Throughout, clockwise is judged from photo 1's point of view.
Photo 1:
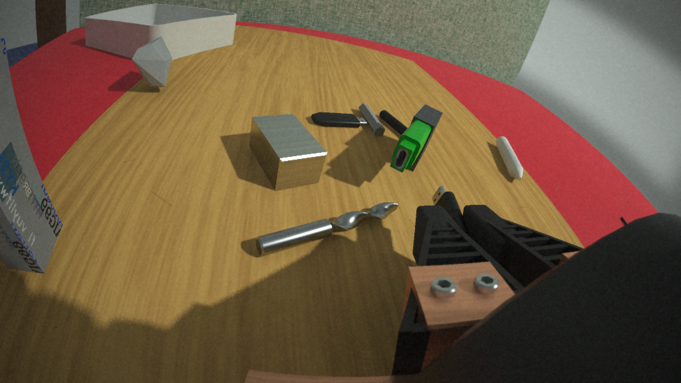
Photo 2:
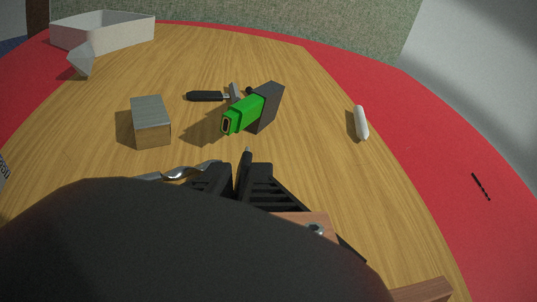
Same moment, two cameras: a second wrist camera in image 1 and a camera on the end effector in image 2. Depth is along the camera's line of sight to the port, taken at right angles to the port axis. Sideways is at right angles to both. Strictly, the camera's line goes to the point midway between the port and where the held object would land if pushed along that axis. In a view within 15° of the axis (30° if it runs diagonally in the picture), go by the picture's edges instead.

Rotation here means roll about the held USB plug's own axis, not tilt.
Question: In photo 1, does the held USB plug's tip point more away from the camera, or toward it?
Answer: Away
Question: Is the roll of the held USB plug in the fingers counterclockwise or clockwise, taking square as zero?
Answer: Clockwise
